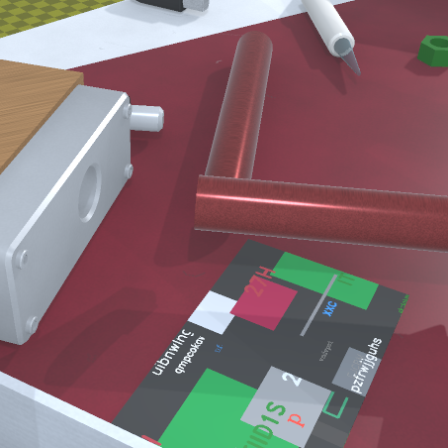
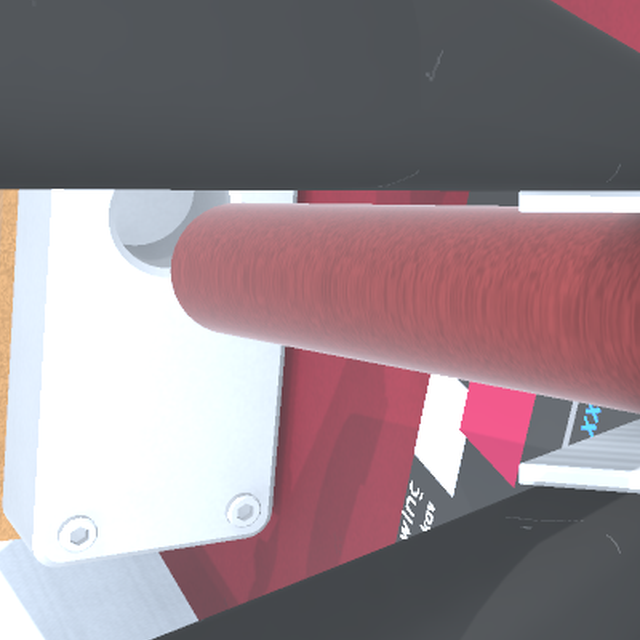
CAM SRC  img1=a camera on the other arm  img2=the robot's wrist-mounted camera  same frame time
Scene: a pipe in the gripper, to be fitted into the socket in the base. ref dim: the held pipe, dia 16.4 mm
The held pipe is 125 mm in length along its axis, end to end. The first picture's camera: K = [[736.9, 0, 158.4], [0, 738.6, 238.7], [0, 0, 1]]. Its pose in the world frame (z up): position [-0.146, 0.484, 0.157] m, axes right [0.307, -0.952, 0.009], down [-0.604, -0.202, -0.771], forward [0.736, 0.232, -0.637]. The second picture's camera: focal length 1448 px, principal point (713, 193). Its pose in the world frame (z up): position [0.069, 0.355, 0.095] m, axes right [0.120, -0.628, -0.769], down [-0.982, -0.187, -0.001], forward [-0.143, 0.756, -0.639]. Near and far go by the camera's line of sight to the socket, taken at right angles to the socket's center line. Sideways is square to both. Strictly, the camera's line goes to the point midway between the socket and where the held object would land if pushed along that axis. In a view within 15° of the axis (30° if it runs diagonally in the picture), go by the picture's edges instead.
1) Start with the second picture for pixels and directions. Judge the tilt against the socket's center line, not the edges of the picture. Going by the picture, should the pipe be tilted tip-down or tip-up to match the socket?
tip-up
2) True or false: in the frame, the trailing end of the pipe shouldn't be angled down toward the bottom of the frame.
False
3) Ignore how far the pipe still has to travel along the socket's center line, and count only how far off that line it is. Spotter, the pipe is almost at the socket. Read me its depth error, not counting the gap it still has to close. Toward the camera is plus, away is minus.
+3.9 mm
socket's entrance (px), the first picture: (90, 192)
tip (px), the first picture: (196, 202)
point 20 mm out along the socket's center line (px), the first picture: (150, 205)
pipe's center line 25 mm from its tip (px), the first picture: (280, 209)
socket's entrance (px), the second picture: (177, 213)
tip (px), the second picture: (237, 268)
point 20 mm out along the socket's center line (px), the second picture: (228, 242)
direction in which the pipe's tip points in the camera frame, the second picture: [-0.64, 0.00, 0.76]
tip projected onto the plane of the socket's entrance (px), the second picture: (144, 213)
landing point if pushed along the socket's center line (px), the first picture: (89, 180)
